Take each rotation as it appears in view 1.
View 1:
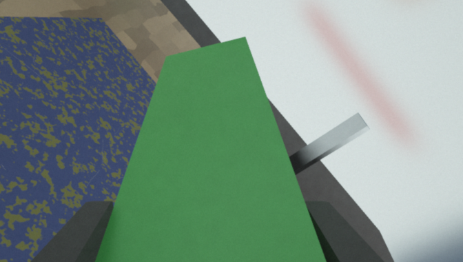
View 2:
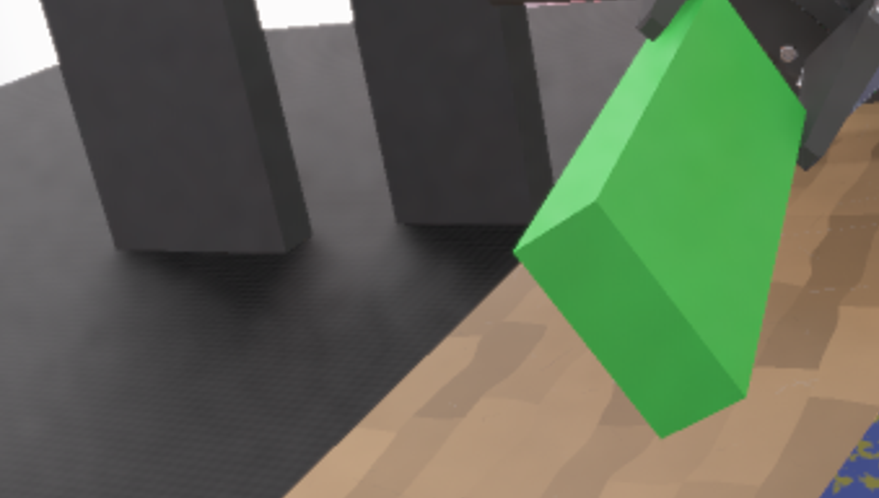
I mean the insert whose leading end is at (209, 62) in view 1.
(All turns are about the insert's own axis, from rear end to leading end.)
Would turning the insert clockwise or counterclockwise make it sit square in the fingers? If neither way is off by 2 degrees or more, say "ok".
Clockwise
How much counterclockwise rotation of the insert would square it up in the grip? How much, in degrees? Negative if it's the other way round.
-14
